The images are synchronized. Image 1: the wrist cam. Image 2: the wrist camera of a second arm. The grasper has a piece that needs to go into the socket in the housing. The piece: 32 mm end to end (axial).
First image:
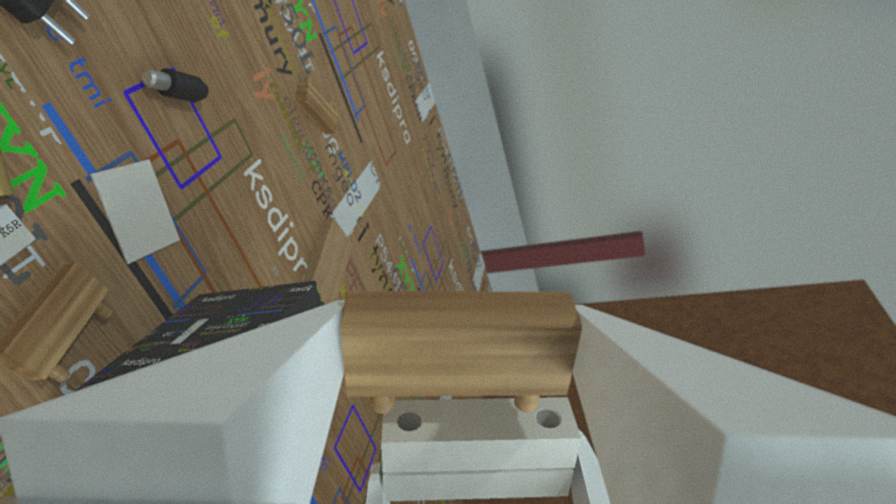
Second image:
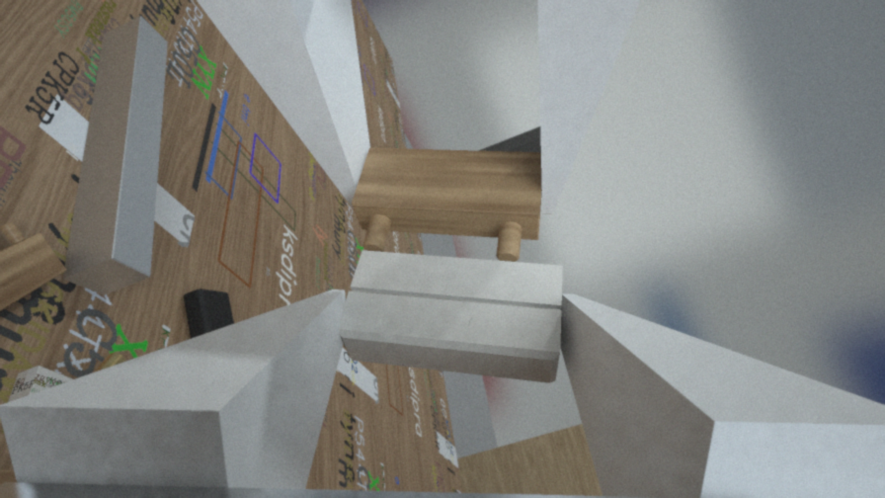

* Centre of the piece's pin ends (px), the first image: (454, 404)
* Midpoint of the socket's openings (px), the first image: (479, 418)
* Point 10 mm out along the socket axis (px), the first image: (481, 390)
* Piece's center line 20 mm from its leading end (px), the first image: (458, 347)
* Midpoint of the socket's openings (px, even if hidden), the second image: (460, 274)
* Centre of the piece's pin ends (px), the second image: (438, 253)
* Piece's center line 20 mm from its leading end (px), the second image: (450, 194)
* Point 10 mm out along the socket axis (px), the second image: (466, 243)
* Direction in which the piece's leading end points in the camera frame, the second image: [-0.16, 0.81, -0.56]
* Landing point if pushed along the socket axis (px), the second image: (434, 271)
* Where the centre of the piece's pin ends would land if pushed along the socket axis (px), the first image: (453, 420)

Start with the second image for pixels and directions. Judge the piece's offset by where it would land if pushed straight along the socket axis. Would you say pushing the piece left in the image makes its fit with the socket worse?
Yes

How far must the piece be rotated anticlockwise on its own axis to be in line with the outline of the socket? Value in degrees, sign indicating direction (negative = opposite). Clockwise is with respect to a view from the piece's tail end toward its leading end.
1

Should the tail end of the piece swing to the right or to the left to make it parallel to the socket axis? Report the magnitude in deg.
Right, 1 deg

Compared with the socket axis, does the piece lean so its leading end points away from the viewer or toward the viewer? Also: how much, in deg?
Away, 4 deg

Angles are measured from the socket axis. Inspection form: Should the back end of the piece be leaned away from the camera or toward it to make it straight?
The back end should be leaned 4° away from the camera.

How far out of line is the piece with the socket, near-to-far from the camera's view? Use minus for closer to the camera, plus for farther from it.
+1 mm

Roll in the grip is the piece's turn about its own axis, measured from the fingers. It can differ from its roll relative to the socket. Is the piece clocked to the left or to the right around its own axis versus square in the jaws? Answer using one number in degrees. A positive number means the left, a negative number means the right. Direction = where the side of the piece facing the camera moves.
-3

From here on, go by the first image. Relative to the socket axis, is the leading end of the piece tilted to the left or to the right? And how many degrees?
Left, 1 deg
